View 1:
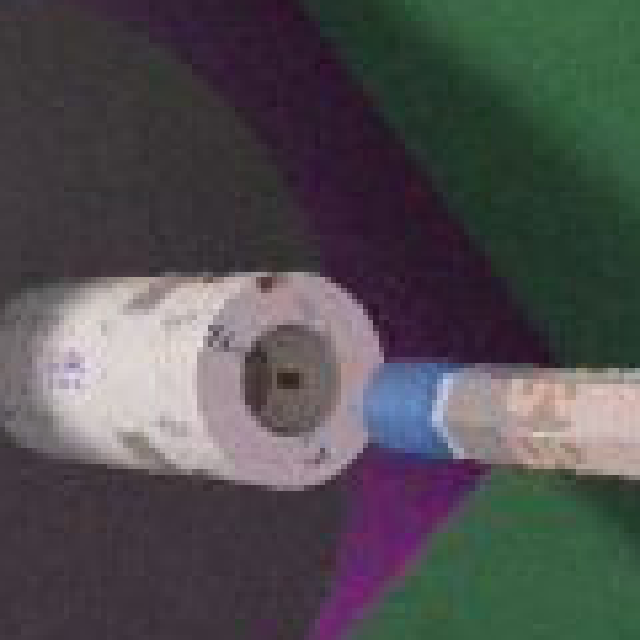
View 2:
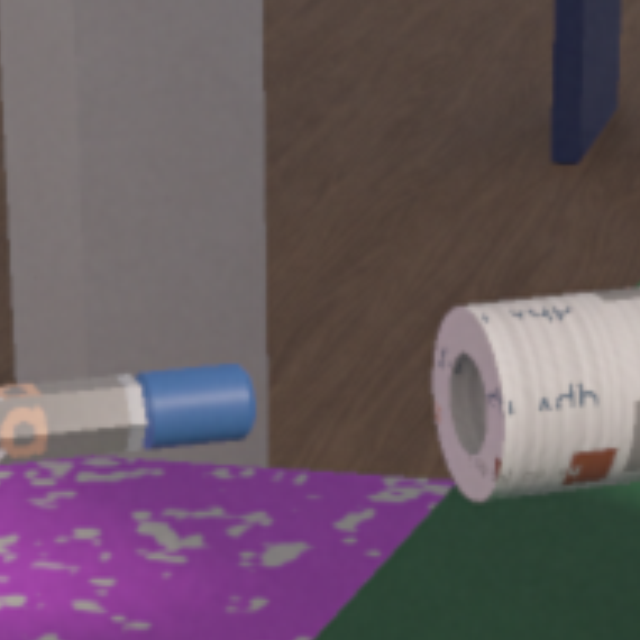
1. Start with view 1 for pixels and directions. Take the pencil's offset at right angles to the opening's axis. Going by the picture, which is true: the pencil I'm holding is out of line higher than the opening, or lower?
lower

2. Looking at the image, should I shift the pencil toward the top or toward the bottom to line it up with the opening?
Shift it toward the top of the image.

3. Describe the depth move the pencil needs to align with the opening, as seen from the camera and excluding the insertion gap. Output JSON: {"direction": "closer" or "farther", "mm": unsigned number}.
{"direction": "farther", "mm": 4}
